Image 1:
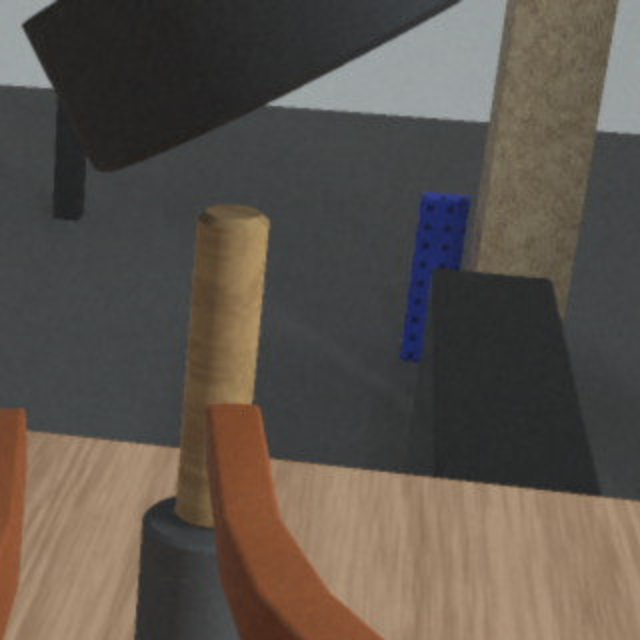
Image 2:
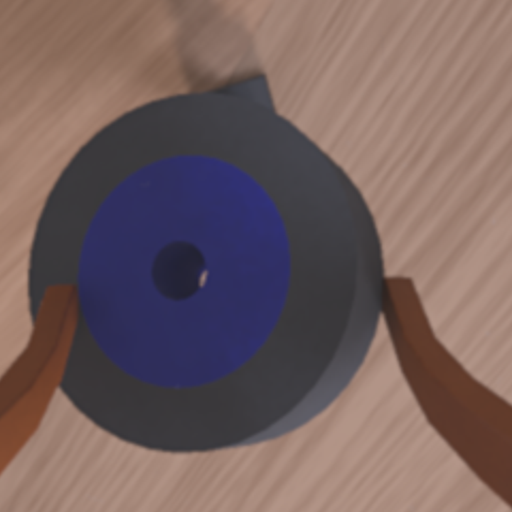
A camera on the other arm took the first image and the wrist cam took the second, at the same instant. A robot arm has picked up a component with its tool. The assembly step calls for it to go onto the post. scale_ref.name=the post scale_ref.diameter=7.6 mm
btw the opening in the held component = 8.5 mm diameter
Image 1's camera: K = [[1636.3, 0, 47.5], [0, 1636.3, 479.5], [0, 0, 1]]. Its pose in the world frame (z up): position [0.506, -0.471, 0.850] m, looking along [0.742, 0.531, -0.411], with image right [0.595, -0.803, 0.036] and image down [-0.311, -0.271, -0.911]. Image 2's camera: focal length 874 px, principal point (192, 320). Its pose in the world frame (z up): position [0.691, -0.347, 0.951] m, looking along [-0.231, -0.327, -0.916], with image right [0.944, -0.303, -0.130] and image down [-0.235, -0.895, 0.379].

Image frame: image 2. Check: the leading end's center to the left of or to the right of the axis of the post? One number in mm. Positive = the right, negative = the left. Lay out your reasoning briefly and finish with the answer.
Leading end at (225, 284), post at (176, 256)
Gap along the axis ≈ 14.9 mm
Pushed straight on, it lands at (233, 255)
Its miss has a component of 52.6 px to the right
Scale that way ≈ 5.66 px/mm
Offset = 52.6 / 5.66 = 9.3 mm
Answer: 9.3
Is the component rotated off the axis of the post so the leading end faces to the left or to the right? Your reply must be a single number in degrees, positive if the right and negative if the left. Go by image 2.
25
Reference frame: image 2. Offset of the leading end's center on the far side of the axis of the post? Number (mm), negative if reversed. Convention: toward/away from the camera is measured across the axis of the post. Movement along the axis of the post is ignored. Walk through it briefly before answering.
Image 2: leading end at (225, 284), post at (176, 256)
Image 1: leading end at (312, 62), post at (233, 212)
Let g be the gap along the axis, d the offset away from image 2's camera, and s the offset to the right in image 2
s ≈ 9.3 mm
In image 2 it looks 0.8 mm out along the axis: 0.34 g + 0.94 d - 0.08 s = 0.8
In image 1 it looks 16.2 mm out along the axis: 0.97 g - 0.23 d + 0.1 s = 16.2
Solving: g = 14.9 mm, d = -3.7 mm
Answer: -3.7
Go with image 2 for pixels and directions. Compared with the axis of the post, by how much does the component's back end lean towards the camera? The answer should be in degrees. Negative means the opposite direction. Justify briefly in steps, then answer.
Leading end at (225, 284)
10 mm back along its center line: (200, 277)
If it were straight, that would be at (218, 307)
The difference has a component of 18.4 px nearer to the camera
At about 6.22 px/mm, that's 18.4 / 6.22 = 3.0 mm
Its back end leans asin(3.0 / 10) = 17° that way, so its leading end points further from the camera
Answer: 17
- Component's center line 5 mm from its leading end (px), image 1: (292, 18)
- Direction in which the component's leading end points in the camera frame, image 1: [0.46, 0.86, 0.21]
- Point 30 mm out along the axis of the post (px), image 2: (147, 320)
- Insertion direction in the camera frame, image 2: [0.13, -0.38, 0.92]
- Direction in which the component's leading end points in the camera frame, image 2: [0.41, 0.08, 0.91]
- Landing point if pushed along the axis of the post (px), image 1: (299, 199)
